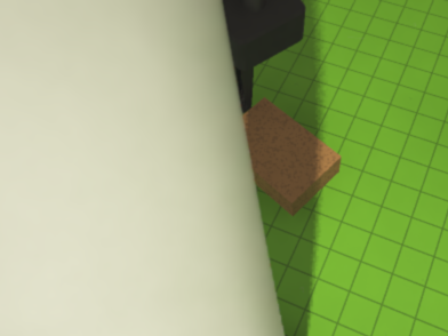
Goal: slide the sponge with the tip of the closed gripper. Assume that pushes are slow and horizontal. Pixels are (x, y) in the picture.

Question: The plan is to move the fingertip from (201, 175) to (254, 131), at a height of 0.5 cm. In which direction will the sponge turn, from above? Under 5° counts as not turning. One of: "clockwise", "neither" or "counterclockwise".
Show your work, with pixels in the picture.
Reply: In the picture, it goes mostly right.
The center of mass is at (278, 155).
The push's line passes above the center of mass.
Pushing right, above the center of mass, turns it clockwise.
Answer: clockwise
